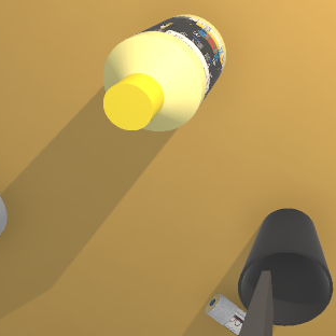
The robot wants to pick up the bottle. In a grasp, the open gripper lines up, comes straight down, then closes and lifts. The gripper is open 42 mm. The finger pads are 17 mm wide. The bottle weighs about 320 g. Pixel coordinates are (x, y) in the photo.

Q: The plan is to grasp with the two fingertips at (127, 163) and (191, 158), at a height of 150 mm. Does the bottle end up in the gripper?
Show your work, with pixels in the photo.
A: Way in: clear.
Between the pads: nothing. They close 20 mm to the side of it.
Answer: No.
